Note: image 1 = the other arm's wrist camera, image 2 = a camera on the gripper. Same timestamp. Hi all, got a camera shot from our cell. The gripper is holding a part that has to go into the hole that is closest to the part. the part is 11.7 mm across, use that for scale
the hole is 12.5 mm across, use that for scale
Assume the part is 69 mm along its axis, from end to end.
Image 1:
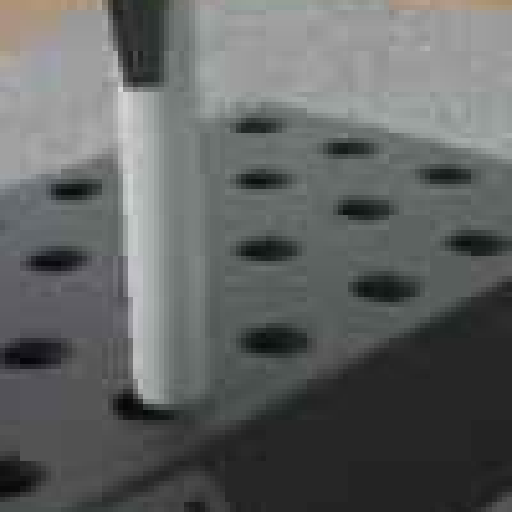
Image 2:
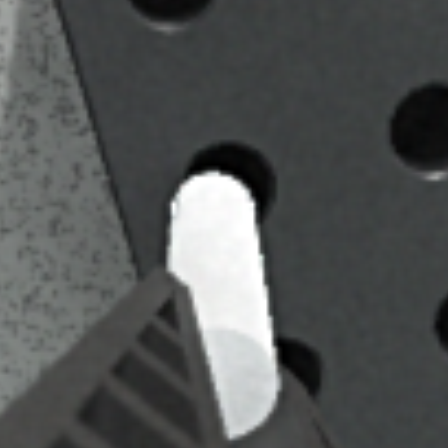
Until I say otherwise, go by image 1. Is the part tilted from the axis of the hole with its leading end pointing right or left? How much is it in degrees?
1 deg left
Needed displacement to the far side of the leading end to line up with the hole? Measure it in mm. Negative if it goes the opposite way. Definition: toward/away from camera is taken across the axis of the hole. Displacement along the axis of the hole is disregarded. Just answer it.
1
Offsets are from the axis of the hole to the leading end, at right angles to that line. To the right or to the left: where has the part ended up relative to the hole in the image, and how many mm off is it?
To the right, 4 mm
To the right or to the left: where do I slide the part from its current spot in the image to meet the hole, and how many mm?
To the left, 4 mm
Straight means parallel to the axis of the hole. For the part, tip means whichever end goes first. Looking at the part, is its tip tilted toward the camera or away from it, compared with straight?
away
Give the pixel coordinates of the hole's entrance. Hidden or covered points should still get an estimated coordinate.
(150, 401)
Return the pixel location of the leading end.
(171, 390)
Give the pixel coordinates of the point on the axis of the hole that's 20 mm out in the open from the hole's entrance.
(142, 289)
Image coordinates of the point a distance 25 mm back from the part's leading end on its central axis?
(165, 252)
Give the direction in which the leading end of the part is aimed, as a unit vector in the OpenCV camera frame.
[-0.01, 0.78, 0.62]
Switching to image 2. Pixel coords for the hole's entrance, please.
(227, 189)
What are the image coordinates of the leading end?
(212, 212)
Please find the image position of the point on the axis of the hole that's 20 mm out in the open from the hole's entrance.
(242, 227)
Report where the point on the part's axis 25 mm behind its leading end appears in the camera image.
(213, 261)
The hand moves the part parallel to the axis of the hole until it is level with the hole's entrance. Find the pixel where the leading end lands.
(210, 208)
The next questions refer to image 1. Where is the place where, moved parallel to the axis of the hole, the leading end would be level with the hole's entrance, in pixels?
(172, 402)
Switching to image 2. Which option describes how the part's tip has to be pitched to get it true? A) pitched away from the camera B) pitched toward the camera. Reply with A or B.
B
